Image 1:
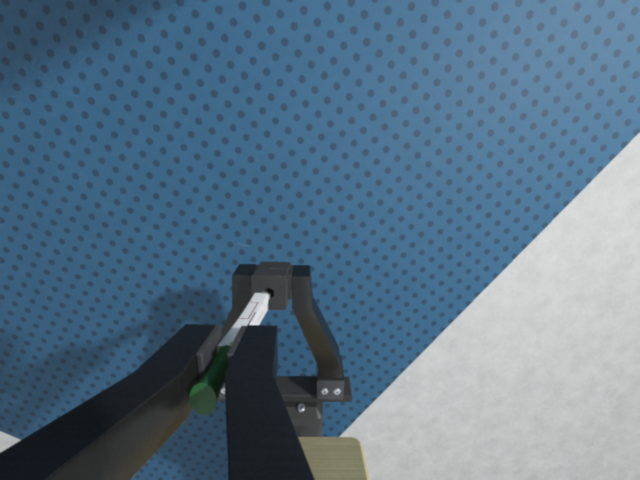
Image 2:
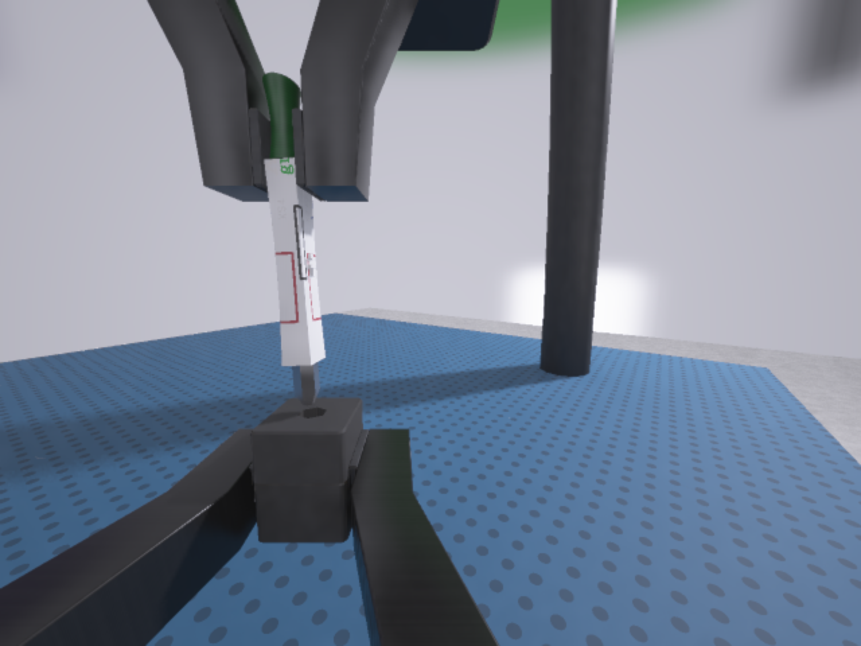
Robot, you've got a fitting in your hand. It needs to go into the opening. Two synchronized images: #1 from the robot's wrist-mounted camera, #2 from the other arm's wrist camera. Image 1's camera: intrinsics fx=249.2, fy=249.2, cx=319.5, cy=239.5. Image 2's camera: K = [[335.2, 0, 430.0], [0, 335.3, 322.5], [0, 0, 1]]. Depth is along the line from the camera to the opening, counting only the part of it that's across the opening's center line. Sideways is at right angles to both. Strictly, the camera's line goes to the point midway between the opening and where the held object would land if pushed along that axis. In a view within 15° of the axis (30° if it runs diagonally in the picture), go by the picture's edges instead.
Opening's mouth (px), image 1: (268, 293)
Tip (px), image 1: (266, 293)
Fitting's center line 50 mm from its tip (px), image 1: (228, 356)
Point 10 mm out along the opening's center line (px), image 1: (265, 302)
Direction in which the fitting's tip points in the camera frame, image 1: [0.03, -0.19, 0.98]
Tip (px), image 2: (308, 403)
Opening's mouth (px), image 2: (312, 412)
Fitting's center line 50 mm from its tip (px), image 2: (289, 171)
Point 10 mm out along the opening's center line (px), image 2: (310, 368)
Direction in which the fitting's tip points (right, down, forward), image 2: [0.04, 0.99, 0.10]
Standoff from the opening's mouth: 2 mm
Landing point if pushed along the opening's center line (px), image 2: (308, 411)
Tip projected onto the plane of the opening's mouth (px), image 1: (266, 292)
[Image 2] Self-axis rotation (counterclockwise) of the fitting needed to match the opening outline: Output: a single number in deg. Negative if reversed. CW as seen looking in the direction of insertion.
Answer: 2
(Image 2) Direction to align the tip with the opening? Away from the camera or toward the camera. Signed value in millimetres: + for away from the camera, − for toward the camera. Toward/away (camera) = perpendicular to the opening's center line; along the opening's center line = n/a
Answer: -1
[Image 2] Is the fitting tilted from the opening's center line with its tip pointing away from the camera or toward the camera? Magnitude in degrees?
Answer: Toward, 3 degrees
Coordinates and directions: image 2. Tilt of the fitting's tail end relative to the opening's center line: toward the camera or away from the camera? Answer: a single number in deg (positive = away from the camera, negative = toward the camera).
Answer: 3
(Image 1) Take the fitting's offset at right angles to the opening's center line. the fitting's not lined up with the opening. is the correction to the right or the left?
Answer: to the right
